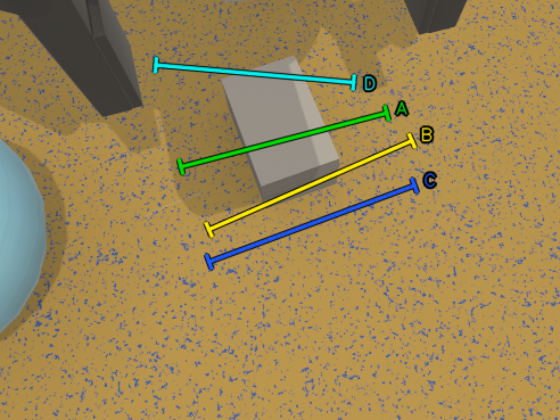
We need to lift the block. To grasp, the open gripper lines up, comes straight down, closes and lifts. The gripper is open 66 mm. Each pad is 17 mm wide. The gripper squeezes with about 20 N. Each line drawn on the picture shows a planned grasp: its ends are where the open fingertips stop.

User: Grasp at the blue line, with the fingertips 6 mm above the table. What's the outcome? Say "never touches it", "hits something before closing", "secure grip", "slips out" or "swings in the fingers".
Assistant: never touches it
